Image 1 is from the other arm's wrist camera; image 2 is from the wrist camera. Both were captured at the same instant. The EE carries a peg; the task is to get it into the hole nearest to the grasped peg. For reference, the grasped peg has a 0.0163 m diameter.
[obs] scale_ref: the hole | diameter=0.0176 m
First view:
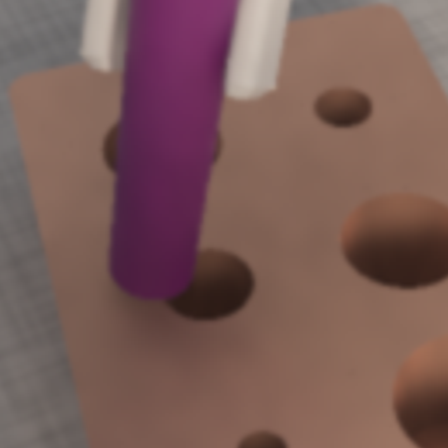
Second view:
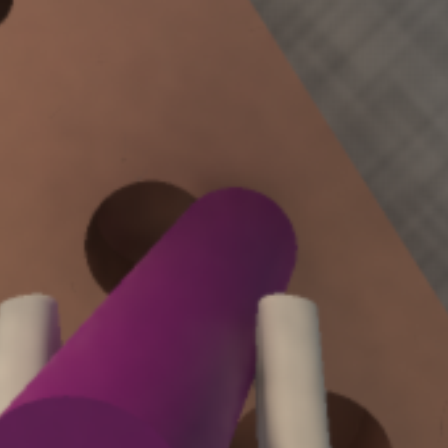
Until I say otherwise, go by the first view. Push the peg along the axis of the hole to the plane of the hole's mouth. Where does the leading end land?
[152, 270]

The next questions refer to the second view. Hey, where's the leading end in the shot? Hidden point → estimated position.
[235, 248]

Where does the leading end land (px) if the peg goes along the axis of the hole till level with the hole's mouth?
[234, 246]

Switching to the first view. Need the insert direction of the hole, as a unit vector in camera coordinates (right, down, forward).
[0.04, 0.63, 0.78]

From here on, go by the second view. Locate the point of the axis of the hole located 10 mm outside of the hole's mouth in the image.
[150, 262]

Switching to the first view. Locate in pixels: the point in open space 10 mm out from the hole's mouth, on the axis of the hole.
[204, 248]

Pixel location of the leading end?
[151, 265]

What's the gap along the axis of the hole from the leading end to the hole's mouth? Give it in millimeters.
2 mm

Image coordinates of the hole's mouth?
[207, 284]

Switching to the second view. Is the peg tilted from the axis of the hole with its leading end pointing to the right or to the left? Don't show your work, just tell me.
right

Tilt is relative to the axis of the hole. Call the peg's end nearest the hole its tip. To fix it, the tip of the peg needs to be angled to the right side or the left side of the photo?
It needs to be angled to the left side.

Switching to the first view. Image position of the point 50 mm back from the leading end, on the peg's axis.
[175, 72]

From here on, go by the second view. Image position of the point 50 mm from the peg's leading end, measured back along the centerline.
[171, 353]

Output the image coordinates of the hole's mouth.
[150, 246]
